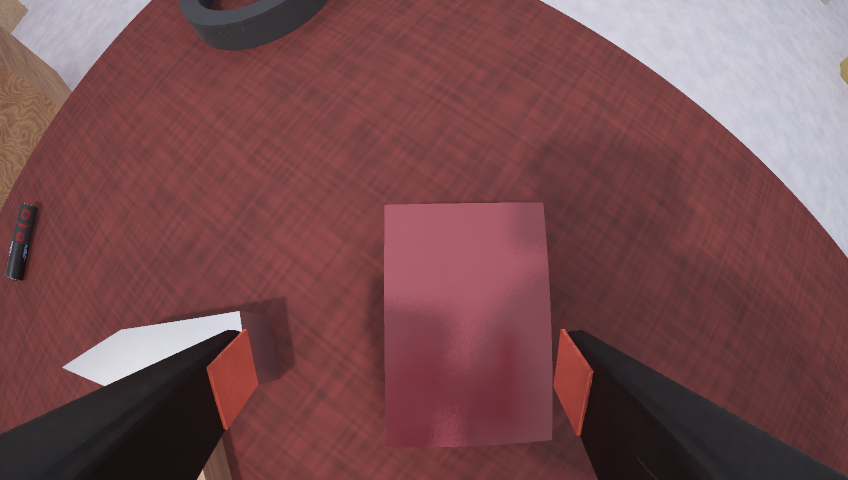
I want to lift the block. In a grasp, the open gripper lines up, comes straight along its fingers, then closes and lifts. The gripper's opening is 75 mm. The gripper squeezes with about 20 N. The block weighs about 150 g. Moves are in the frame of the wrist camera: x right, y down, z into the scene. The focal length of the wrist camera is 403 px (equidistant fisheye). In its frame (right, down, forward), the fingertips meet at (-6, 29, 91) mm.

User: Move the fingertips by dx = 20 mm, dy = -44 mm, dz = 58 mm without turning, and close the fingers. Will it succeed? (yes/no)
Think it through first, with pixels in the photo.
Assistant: Open fingertips: (362, 201) and (558, 199)
Their height above the table: 26 mm
Way in: clear.
The fingers overlap it by 15 mm from their tips.
Width at the pads: 55 mm
Once gripped, the pads press on it head-on.
Weight: about 150 g
Center of mass: (464, 324)
The pads can hold that.
Answer: yes

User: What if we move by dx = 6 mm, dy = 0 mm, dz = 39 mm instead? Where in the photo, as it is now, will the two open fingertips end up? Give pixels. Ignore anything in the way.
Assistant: (315, 327) and (537, 325)

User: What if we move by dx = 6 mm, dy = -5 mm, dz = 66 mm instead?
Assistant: (331, 300) and (518, 299)

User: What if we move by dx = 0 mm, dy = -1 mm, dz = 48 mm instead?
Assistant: (305, 319) and (514, 319)

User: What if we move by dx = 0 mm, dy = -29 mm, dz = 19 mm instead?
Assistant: (275, 242) and (538, 239)
